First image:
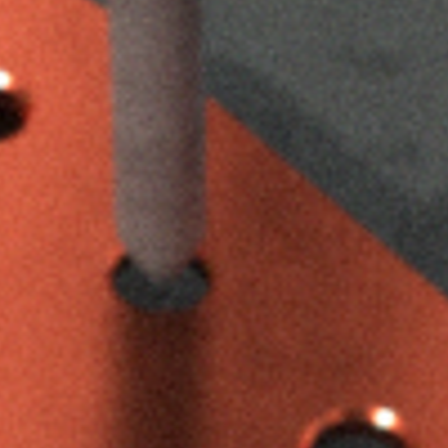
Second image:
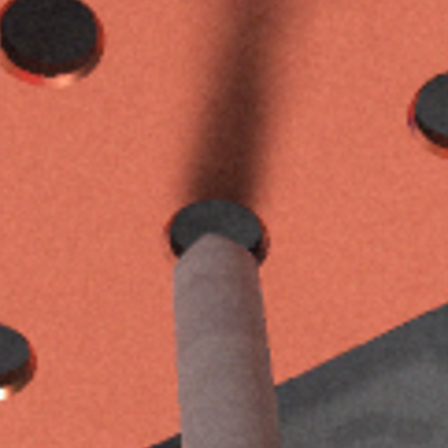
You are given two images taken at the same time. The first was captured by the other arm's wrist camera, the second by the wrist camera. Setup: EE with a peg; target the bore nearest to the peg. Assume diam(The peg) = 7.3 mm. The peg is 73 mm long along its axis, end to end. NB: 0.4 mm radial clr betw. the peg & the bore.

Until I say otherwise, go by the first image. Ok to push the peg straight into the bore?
Not yet. Tilt the peg's back end 3.4° right and 4.7° closer to the camera, pivoting on its tip. Then push it straight in.
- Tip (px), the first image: (162, 271)
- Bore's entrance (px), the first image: (160, 271)
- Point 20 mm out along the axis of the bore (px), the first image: (170, 84)
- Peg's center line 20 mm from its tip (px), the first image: (157, 69)
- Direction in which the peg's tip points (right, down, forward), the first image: [0.03, 0.76, 0.64]
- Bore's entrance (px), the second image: (215, 242)
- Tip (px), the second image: (212, 245)
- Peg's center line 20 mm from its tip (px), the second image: (227, 406)
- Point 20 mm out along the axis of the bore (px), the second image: (207, 413)
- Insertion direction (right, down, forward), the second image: [-0.03, -0.47, 0.88]
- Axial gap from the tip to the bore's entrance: 0.000 m
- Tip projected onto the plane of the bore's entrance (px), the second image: (212, 243)
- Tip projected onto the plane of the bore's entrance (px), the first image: (162, 273)
